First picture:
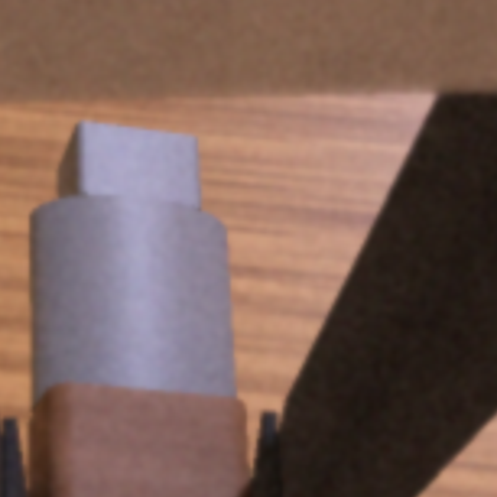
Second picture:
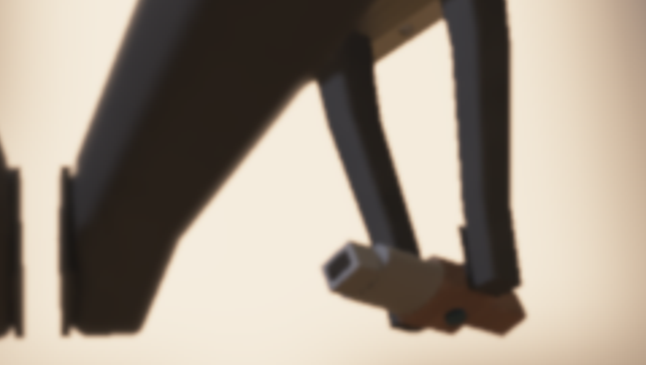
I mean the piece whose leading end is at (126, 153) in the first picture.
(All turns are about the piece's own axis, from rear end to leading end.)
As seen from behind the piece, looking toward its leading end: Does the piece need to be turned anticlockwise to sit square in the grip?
yes
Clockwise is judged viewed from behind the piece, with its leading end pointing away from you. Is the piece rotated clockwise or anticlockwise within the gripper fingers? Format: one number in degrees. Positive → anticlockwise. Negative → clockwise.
-15
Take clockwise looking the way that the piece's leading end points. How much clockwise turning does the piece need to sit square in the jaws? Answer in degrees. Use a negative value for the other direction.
-15
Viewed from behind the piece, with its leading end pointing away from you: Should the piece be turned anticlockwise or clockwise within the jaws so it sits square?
anticlockwise
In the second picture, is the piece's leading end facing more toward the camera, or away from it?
toward
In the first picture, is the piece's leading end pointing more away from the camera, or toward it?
away
